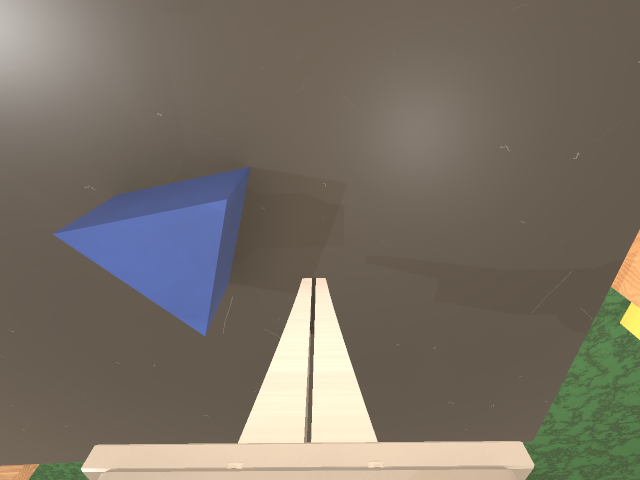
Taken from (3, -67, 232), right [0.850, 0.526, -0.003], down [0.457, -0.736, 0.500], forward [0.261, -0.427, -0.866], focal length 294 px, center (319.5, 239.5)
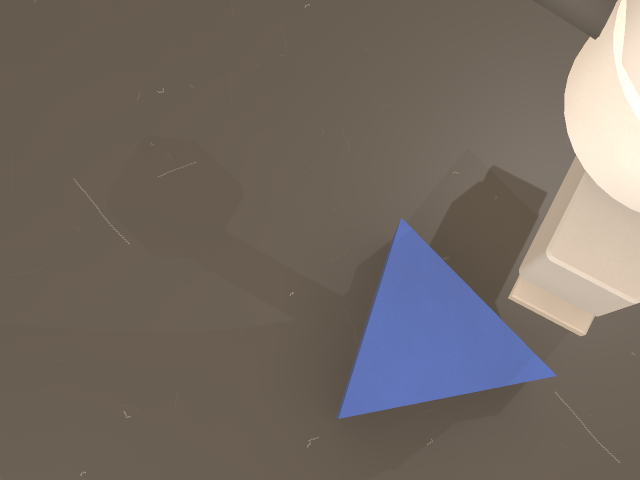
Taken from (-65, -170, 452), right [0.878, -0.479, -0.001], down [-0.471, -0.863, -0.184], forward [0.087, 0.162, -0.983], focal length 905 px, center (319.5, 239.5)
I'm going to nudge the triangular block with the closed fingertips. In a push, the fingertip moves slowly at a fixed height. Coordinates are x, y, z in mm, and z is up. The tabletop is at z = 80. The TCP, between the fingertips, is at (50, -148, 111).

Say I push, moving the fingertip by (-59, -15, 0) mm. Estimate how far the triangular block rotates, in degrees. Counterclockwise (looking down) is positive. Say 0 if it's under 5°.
0
